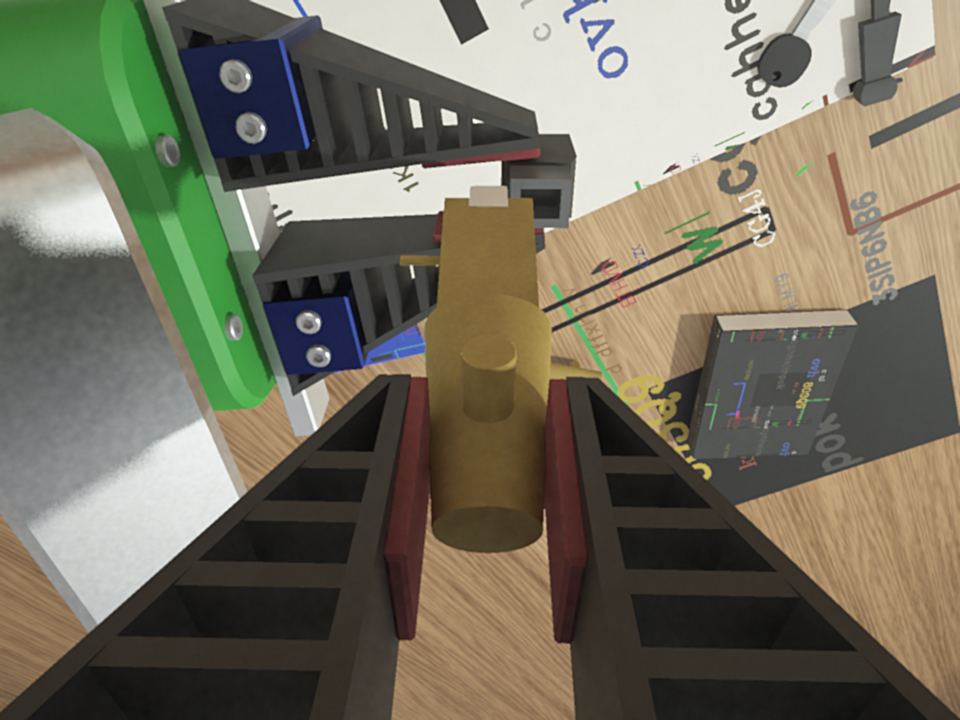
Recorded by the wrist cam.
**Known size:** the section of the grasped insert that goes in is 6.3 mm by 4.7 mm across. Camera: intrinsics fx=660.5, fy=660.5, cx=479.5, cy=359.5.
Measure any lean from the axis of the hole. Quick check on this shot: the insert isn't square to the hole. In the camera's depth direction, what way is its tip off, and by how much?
Toward the camera, 5°

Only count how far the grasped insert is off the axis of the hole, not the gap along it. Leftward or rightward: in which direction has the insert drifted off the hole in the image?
Leftward

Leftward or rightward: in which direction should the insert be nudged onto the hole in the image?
Rightward

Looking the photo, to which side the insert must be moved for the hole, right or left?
Right

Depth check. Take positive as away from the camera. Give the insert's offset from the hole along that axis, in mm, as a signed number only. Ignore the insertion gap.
-3.1
